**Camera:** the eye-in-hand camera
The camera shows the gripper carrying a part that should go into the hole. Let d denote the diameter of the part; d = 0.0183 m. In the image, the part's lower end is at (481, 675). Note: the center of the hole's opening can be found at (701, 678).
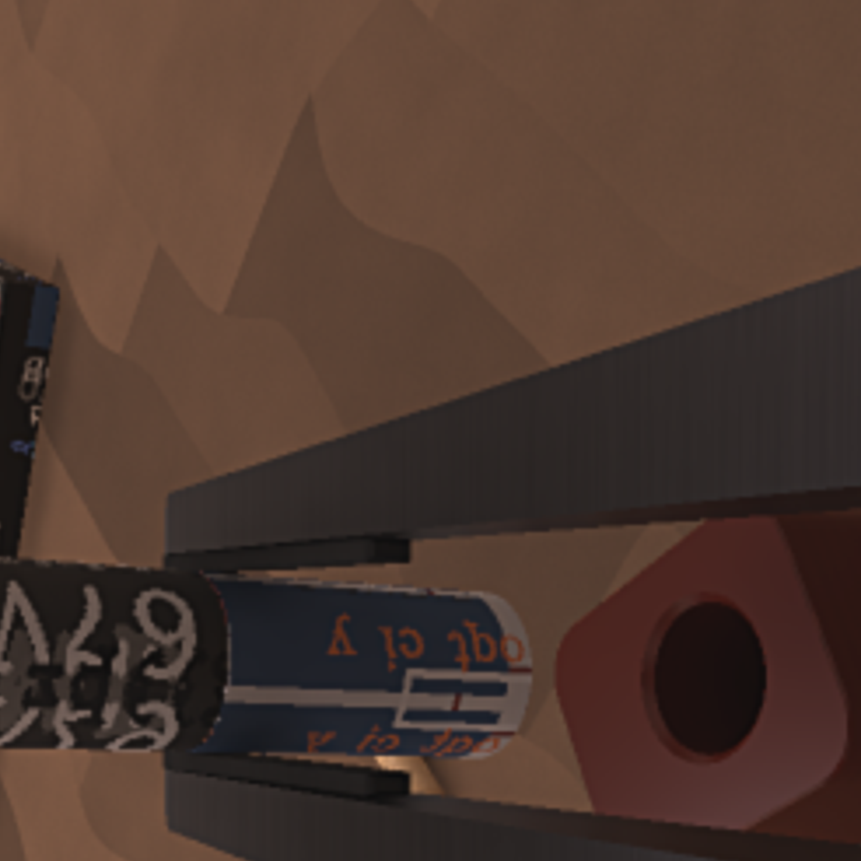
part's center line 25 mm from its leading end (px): (288, 666)
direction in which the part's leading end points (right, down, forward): [0.88, 0.04, 0.47]
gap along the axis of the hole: 36 mm
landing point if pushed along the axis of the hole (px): (722, 679)
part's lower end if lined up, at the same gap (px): (461, 674)
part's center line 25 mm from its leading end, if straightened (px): (288, 672)
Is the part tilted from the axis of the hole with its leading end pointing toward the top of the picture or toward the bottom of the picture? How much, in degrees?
down, 1.4°
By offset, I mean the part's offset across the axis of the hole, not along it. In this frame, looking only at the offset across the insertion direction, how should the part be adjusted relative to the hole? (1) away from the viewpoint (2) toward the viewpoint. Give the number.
1
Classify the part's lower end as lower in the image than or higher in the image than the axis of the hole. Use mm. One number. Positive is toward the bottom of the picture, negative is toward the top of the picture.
0
